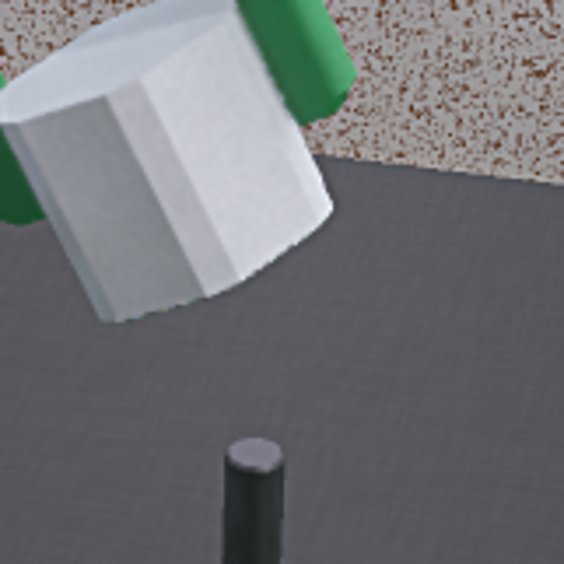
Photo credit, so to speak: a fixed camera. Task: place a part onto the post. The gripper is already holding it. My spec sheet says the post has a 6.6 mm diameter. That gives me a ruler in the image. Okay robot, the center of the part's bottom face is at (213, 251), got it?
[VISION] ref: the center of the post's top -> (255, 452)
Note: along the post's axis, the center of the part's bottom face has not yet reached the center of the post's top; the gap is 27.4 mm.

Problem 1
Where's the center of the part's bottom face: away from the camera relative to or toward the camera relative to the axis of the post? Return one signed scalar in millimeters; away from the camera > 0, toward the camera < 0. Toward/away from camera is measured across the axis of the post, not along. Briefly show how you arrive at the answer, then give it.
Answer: Leading end at (213, 251), post at (255, 452)
Gap along the axis ≈ 27.4 mm
Pushed straight on, it lands at (206, 474)
Its miss has a component of 24.3 px toward the camera
Scale that way ≈ 5.03 px/mm
Offset = 24.3 / 5.03 = 4.8 mm
So: -4.8
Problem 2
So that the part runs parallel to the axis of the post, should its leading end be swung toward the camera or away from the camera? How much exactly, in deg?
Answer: Away, 10°
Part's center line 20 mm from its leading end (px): (128, 81)
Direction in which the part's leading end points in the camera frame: [0.43, 0.83, 0.36]
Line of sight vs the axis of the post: 57°
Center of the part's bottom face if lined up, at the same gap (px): (264, 230)
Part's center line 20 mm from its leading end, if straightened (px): (219, 76)
